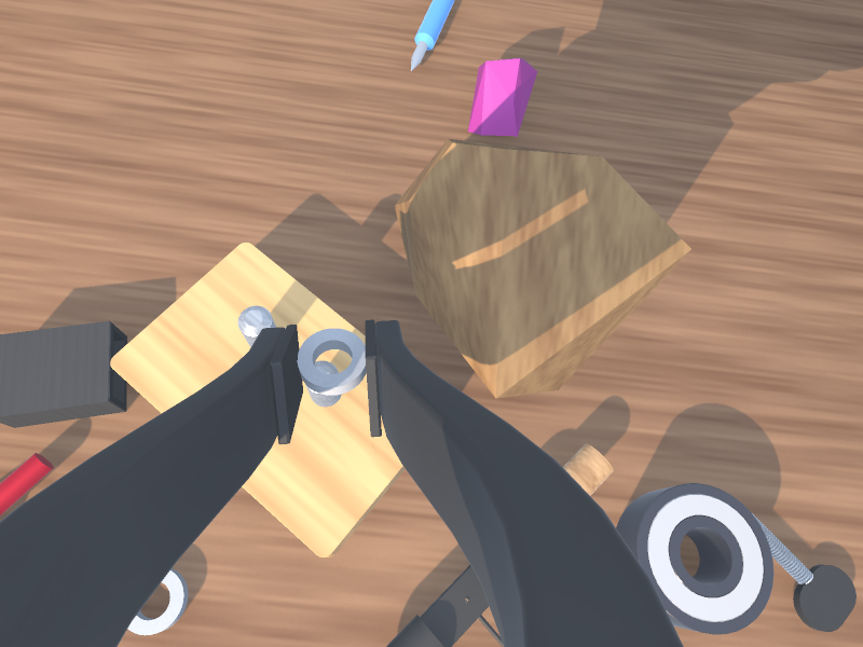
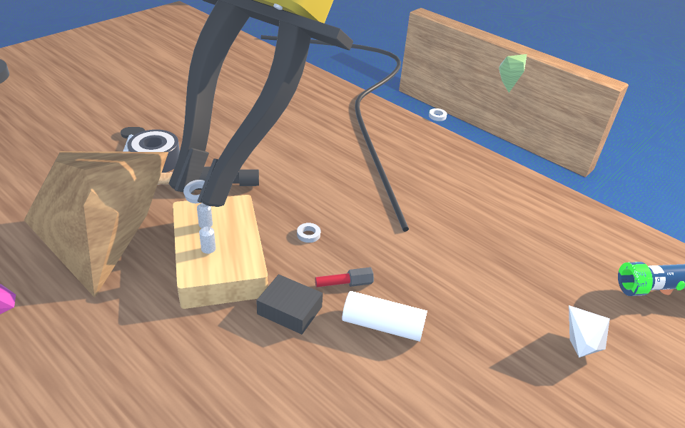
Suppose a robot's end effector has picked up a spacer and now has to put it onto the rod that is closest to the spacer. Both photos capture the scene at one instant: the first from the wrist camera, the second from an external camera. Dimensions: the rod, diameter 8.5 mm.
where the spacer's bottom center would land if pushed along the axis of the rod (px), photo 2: [199, 202]
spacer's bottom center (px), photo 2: [198, 193]
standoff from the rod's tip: 6.7 mm
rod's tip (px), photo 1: [320, 374]
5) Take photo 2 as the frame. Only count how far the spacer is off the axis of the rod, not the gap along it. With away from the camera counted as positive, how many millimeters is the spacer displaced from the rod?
2.7 mm
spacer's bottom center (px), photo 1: [334, 365]
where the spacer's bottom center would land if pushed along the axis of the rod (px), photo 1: [335, 374]
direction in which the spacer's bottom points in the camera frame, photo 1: [-0.05, 0.56, 0.83]
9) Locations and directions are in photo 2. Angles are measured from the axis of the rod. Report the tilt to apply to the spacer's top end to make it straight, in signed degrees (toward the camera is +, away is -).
-9°
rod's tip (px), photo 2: [203, 204]
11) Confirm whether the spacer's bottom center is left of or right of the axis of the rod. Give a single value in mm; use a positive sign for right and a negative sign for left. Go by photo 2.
-2.4
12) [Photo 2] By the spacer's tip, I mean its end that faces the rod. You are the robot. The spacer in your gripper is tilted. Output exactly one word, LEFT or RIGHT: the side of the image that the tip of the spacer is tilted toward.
RIGHT
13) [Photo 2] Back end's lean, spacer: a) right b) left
b
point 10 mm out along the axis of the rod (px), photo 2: [202, 191]
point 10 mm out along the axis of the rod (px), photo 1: [316, 361]
